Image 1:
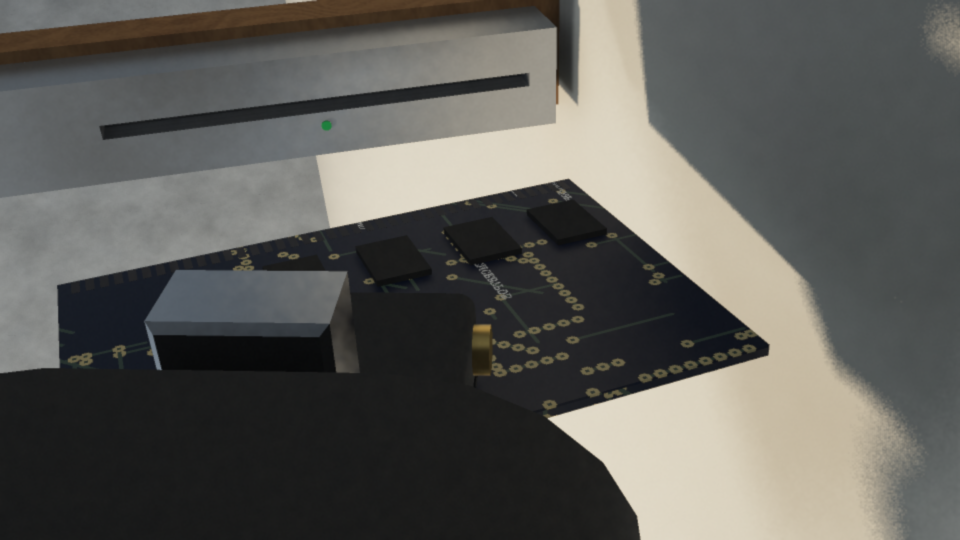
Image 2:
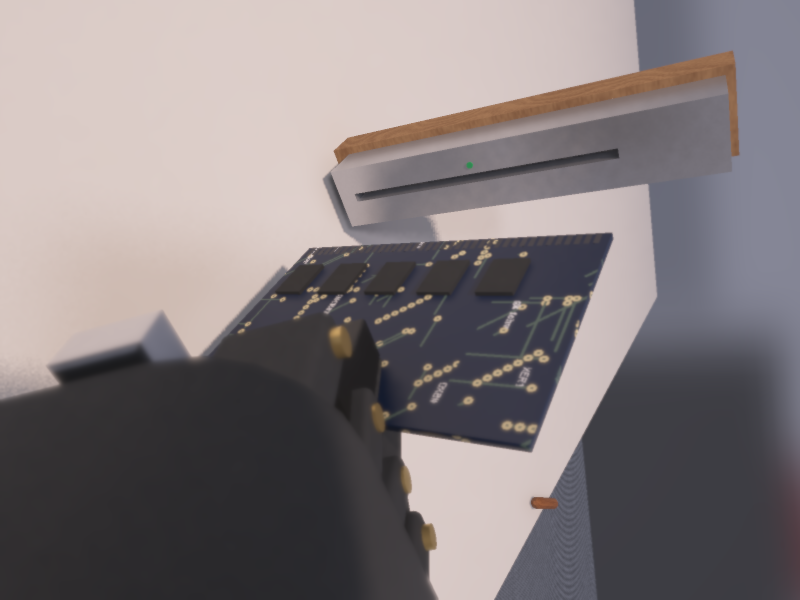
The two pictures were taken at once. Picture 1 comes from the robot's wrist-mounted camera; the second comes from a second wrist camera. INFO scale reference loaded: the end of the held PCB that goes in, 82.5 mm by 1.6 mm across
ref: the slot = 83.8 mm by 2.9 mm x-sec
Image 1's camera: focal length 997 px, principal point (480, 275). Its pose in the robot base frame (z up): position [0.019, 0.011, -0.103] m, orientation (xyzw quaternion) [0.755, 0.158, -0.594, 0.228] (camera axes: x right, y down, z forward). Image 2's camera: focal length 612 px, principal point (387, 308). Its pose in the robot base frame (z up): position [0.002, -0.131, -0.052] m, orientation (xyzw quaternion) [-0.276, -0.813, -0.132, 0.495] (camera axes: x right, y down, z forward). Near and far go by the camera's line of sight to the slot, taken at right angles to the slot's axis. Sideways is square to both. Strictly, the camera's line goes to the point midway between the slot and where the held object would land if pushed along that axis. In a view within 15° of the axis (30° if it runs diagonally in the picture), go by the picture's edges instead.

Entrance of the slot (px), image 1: (323, 105)
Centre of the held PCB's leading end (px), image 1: (332, 231)
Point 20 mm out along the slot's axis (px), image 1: (336, 146)
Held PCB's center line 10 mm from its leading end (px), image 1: (348, 258)
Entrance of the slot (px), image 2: (473, 177)
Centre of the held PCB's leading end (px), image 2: (438, 243)
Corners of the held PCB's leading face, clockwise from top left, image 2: (315, 247), (603, 232), (604, 238), (317, 251)
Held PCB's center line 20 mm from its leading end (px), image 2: (403, 293)
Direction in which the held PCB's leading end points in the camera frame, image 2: [0.45, -0.63, 0.64]
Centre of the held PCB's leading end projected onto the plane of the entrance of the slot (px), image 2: (484, 166)
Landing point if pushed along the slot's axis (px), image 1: (304, 121)
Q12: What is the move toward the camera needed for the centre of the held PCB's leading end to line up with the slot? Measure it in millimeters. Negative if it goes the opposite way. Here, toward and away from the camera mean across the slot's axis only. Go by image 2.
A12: -5
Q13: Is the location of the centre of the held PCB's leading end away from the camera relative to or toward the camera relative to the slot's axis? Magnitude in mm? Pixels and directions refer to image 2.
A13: 5 mm toward
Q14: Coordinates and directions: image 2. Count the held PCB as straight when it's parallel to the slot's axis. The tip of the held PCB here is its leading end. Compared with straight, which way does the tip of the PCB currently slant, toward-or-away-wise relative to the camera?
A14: Toward the camera
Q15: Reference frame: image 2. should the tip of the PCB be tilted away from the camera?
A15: yes
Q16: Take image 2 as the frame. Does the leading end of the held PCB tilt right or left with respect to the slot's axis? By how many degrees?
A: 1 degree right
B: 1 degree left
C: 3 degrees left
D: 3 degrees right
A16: D
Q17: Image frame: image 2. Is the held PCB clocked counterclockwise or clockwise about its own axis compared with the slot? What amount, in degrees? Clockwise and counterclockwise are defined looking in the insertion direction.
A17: 0 degrees
